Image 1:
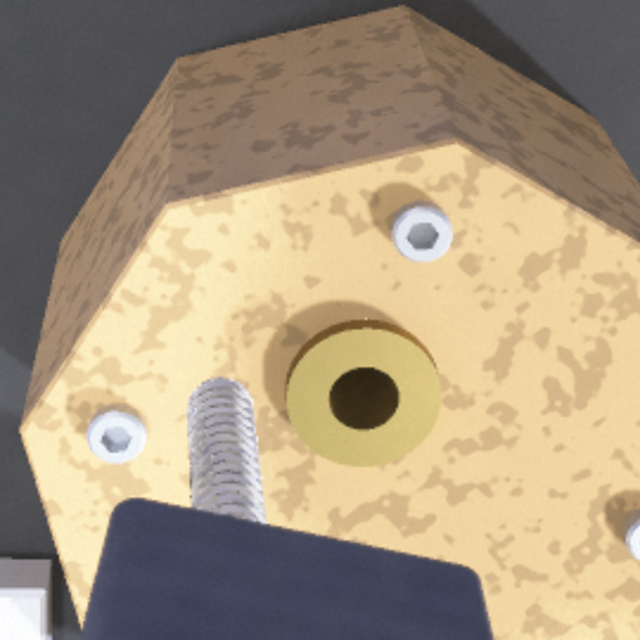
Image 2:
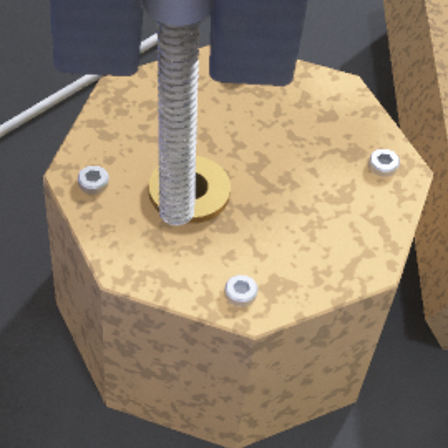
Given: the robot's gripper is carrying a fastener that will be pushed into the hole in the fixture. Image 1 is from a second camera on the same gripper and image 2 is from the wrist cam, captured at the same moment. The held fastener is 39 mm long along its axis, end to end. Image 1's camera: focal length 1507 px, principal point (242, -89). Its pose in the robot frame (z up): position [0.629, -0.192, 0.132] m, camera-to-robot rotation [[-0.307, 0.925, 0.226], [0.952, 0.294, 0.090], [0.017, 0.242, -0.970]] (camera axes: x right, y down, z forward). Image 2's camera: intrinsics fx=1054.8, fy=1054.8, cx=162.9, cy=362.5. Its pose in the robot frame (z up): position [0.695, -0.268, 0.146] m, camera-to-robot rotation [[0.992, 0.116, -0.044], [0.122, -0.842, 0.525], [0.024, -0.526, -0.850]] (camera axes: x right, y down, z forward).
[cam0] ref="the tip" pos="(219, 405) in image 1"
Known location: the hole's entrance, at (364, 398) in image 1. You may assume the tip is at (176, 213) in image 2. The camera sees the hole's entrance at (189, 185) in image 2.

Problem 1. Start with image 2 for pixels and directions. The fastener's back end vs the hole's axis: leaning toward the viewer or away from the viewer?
Away
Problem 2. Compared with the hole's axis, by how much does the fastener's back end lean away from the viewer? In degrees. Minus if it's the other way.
+1.9
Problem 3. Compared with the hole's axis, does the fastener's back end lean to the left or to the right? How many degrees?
Left, 1.7°
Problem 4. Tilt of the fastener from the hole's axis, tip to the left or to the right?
Right
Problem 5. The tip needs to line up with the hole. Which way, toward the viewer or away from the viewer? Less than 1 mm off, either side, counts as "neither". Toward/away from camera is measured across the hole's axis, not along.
Away
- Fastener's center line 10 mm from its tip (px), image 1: (226, 485)
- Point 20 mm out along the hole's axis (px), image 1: (392, 564)
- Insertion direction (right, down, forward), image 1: [-0.02, -0.24, 0.97]
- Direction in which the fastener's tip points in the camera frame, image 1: [-0.06, -0.22, 0.97]
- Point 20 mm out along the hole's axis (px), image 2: (196, 86)
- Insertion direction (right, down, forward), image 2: [-0.02, 0.53, 0.85]
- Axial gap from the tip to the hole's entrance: 8 mm
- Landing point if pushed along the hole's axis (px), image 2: (174, 249)
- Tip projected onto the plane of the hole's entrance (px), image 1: (219, 348)
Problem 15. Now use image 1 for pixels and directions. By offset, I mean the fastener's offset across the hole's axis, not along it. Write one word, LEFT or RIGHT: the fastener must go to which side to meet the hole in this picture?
RIGHT
